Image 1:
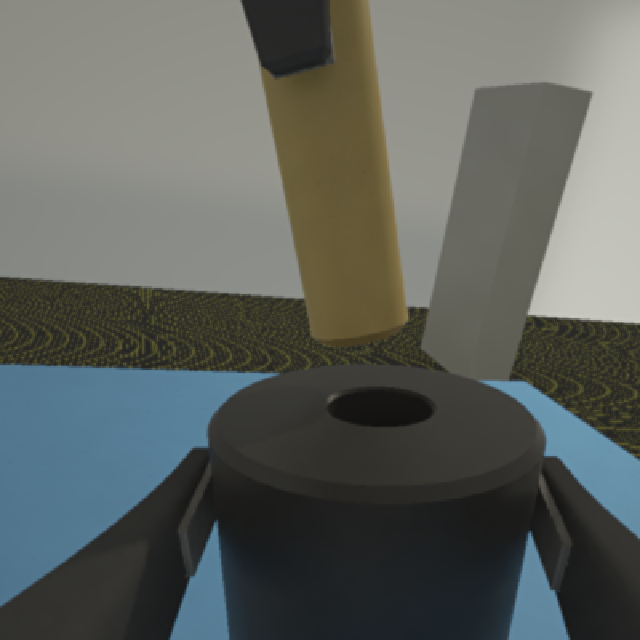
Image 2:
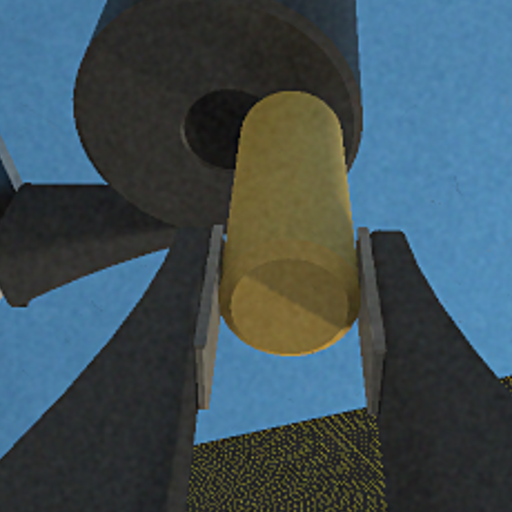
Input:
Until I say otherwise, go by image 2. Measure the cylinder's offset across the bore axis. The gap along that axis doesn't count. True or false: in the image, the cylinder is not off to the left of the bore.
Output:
True
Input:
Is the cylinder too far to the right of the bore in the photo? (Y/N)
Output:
Y
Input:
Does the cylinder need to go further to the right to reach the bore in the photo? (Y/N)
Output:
N
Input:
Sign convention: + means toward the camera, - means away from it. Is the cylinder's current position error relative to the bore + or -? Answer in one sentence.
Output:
The error is +.
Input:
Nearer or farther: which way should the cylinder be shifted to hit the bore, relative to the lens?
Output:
Farther
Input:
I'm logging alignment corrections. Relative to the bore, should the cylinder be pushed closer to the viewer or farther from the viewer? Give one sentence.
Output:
It should be pushed farther from the viewer.
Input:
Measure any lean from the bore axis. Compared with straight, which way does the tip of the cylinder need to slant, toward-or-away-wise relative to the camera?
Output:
Toward the camera
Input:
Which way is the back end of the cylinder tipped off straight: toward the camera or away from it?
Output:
The back end is tipped toward the camera.
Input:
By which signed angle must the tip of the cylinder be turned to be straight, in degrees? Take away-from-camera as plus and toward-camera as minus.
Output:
-11°
